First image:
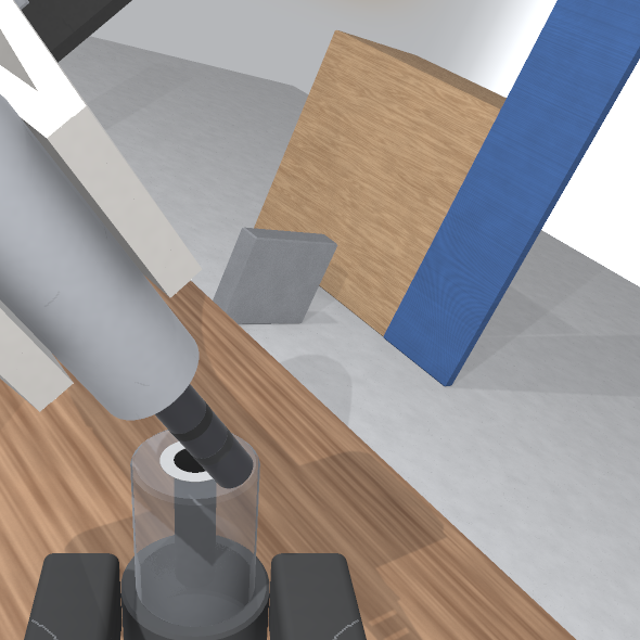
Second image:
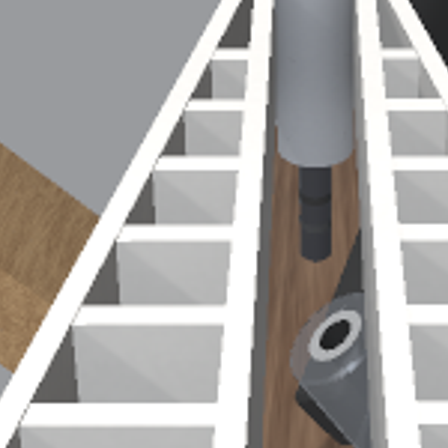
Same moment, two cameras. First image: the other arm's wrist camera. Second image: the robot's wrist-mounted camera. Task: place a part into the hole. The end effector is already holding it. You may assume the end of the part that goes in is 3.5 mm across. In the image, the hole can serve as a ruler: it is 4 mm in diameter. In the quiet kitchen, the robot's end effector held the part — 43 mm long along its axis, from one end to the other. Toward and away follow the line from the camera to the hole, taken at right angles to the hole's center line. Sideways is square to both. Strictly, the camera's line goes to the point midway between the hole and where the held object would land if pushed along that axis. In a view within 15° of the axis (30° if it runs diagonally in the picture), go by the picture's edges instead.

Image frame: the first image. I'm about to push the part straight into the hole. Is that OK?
No. Swing the part's tail end 28 deg right and 18 deg to the far side, pivoting on its leading end. Move the part 3.6 mm left and 7.5 mm to the far side. Then push it straight in.
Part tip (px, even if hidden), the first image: (236,472)
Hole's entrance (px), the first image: (195,460)
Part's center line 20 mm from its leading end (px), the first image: (104,321)
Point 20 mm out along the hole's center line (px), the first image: (195,260)
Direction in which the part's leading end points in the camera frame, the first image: [0.48, 0.61, 0.63]
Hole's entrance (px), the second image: (335,335)
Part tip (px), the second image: (315,255)
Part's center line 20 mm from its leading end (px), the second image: (315,96)
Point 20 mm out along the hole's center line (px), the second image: (226,204)
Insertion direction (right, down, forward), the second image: [0.55, 0.76, 0.35]
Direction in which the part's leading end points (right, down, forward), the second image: [0.01, 0.92, 0.40]
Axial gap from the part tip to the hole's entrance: 4.3 mm
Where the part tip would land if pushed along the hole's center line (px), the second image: (337,281)
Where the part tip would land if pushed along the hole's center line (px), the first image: (235,513)
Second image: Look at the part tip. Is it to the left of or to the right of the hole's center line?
Right
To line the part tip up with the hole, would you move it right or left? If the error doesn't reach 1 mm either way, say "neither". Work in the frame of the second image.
Left
